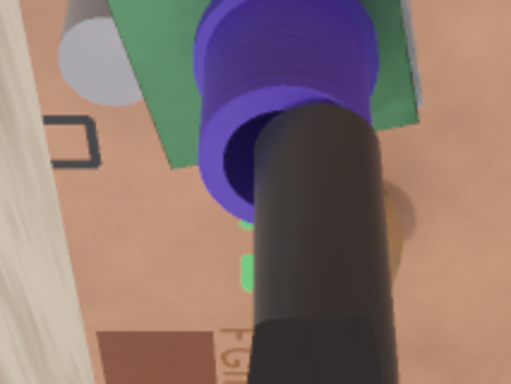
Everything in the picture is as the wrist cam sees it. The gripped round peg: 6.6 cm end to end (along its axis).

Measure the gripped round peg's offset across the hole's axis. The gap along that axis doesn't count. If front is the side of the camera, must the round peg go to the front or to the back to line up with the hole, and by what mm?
To the back, 2.1 mm.
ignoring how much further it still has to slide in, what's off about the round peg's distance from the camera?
it's too close
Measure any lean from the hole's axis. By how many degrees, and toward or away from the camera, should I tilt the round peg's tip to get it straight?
3 degrees, away from the camera.
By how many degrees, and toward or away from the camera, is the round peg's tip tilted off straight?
3 degrees, toward the camera.
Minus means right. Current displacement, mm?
-5.0 mm
